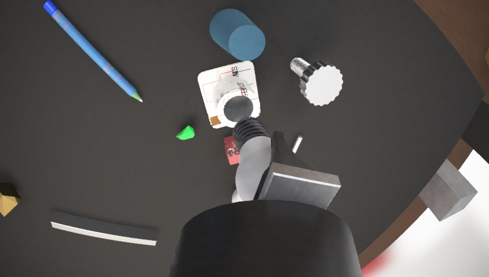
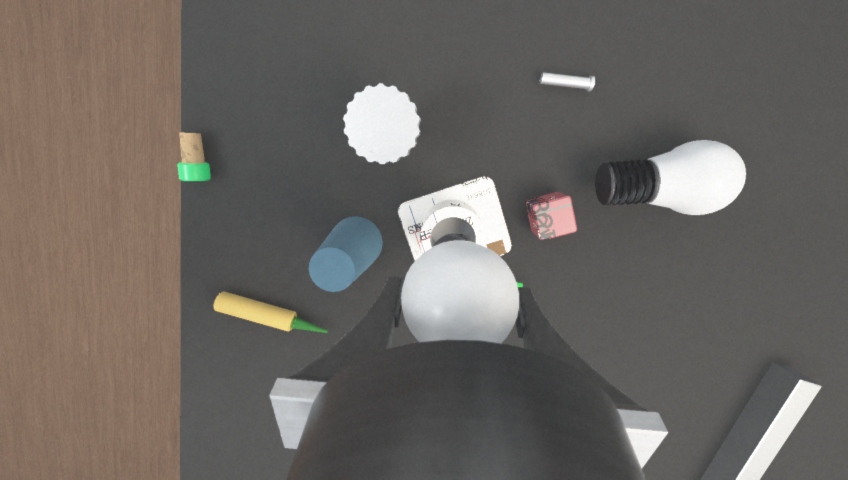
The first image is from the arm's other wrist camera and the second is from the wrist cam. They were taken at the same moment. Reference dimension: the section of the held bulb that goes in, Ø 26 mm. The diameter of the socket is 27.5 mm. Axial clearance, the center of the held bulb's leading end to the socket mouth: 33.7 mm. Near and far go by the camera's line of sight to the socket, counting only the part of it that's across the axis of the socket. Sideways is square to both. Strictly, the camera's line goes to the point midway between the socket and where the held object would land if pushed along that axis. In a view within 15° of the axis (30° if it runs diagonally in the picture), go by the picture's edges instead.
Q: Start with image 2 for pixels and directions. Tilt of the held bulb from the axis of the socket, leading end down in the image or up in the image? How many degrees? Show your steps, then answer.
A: Leading end at [454, 256]
50 mm back along its center line: [458, 294]
If it were straight, that would be at [458, 294]
The difference has a component of 0.0 px up in the image
At about 2.46 px/mm, that's 0.0 / 2.46 = 0.0 mm
Its tail end leans asin(0.0 / 50) = 0° that way
=> 0°
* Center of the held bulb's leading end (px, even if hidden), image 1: [248, 130]
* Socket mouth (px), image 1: [238, 109]
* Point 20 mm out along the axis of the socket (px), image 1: [244, 121]
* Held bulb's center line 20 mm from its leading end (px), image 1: [255, 146]
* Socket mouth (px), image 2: [453, 239]
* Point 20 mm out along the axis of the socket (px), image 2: [454, 248]
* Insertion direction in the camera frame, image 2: [0.05, -0.24, 0.97]
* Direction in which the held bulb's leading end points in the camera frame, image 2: [0.05, -0.24, 0.97]
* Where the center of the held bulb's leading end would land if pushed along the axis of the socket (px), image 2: [452, 240]
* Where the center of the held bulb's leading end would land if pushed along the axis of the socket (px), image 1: [238, 109]
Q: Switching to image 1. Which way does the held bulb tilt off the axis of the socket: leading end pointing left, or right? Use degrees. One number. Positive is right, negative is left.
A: 0
